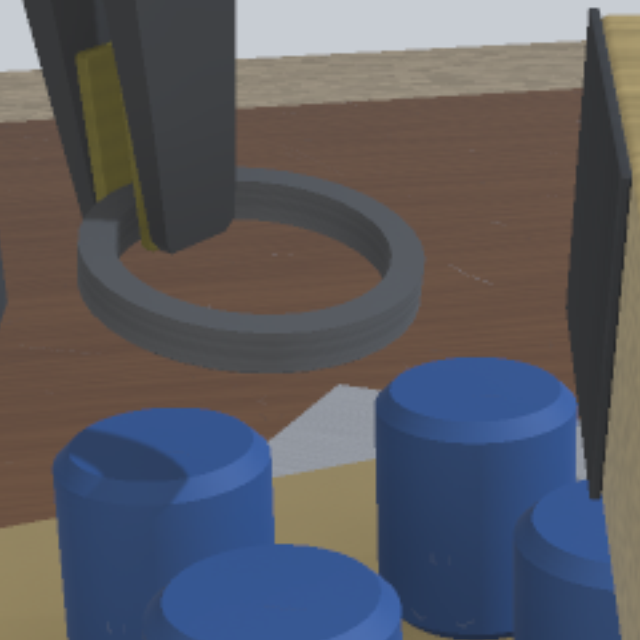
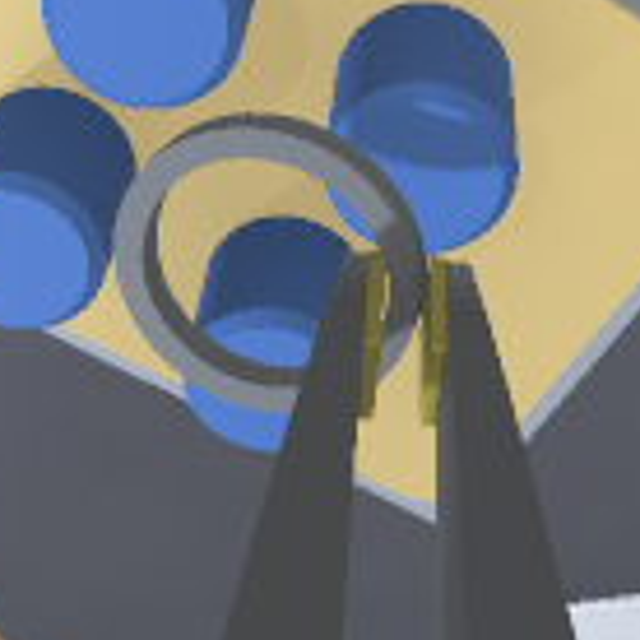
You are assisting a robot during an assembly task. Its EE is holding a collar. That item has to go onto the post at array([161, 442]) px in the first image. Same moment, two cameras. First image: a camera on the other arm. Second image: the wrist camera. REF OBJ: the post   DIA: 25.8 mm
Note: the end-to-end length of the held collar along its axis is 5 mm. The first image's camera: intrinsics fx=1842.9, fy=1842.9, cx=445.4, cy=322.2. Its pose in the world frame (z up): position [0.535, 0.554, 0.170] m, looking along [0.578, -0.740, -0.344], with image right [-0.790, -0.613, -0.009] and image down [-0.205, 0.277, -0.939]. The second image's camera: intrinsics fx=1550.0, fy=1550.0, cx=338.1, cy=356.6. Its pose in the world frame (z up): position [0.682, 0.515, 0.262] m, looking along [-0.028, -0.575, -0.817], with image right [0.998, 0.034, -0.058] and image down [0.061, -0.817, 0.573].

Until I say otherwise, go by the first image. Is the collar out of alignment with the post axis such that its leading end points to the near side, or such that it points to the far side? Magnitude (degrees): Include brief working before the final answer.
If it were straight, the collar would be seen about 71° from end-on
It's seen about 60° from end-on
Its rear end leans 71 - 60 = 11° to the near side, so its leading end points to the far side
=> 11° to the far side
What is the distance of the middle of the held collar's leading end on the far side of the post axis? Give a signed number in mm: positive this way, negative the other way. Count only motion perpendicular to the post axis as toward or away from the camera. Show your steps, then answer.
The first image: leading end at (250, 283), post at (161, 442)
The second image: leading end at (275, 258), post at (420, 178)
Let g be the gap along the axis, d the offset away from the first image's camera, and s the offset to the right in the first image
s ≈ 11.1 mm
In the first image it looks 16.5 mm out along the axis: 0.92 g + 0.4 d - 0.01 s = 16.5
In the second image it looks -16.9 mm across the axis (right is positive): 0.69 d - 0.72 s = -16.9
Solving: g = 23.7 mm, d = -12.9 mm
=> -12.9
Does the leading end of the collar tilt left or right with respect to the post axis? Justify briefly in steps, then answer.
Leading end at (250, 283)
10 mm back along its center line: (256, 201)
If it were straight, that would be at (246, 195)
The difference has a component of 9.4 px right
At about 9.43 px/mm, that's 9.4 / 9.43 = 1.0 mm
Its rear end leans asin(1.0 / 10) = 6° that way, so its leading end points left
=> Left
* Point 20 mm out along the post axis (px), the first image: (150, 283)
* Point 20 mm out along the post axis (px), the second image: (417, 257)
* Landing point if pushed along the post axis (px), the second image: (291, 164)
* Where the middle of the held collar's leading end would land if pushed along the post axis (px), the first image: (260, 481)
